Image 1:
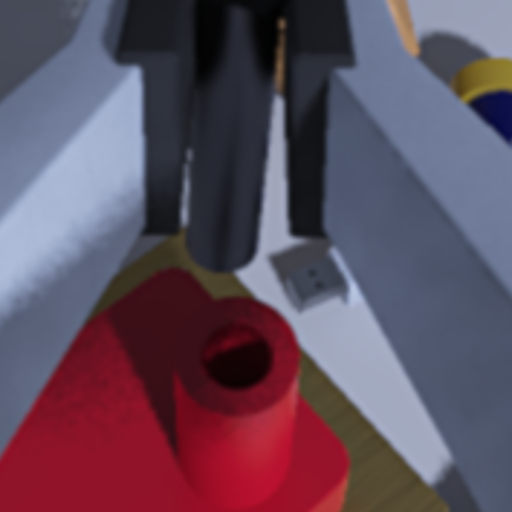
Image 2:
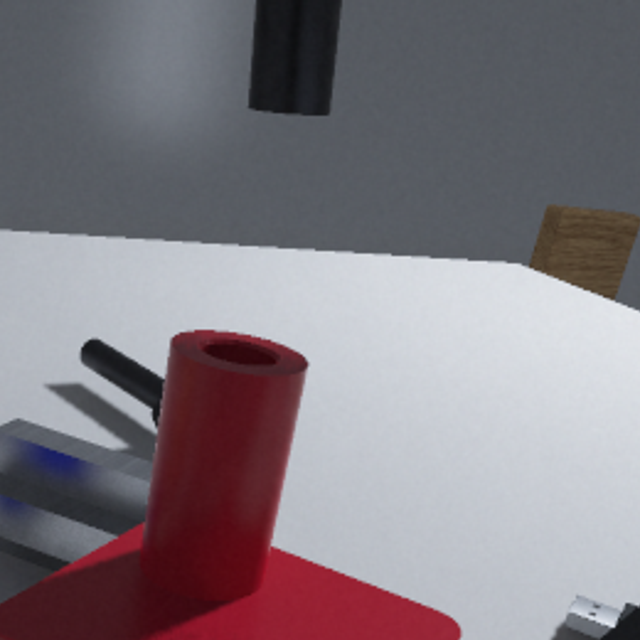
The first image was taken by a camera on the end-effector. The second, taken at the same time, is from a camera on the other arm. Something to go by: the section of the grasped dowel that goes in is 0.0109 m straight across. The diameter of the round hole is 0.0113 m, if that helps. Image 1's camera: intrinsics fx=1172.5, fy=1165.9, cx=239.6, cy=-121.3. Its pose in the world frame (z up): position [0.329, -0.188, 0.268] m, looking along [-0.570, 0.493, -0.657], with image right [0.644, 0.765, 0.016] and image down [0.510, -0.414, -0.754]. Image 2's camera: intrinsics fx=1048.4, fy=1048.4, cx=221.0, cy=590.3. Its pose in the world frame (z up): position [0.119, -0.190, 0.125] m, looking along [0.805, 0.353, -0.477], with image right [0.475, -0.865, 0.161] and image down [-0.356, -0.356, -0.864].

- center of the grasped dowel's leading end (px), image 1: [222, 241]
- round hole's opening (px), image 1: [237, 353]
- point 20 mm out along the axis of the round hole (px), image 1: [238, 290]
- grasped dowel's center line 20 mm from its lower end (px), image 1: [229, 150]
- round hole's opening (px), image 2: [239, 351]
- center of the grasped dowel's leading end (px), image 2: [288, 111]
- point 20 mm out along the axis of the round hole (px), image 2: [264, 212]
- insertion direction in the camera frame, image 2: [-0.16, 0.86, 0.48]
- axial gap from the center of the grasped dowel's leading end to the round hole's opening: 33 mm
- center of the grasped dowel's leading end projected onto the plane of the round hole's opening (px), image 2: [245, 357]
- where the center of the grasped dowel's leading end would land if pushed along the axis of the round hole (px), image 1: [221, 352]
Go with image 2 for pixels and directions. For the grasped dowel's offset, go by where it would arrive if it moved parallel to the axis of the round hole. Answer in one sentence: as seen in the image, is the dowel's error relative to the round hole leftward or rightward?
Its error is rightward.
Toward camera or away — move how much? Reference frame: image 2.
2 mm away from the camera.
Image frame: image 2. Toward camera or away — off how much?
2 mm toward the camera.
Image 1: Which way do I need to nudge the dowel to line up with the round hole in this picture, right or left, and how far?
Right, 3 mm
